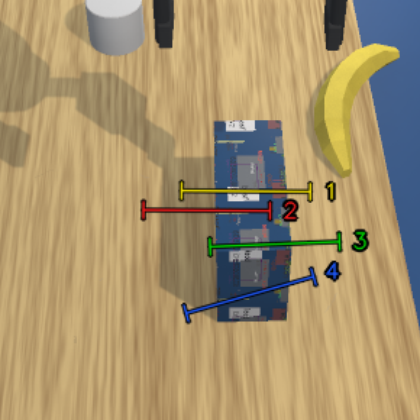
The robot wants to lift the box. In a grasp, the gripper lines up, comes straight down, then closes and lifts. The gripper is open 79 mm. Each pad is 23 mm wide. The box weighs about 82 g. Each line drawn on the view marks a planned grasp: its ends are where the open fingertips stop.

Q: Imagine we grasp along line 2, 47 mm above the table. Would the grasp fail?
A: Yes.
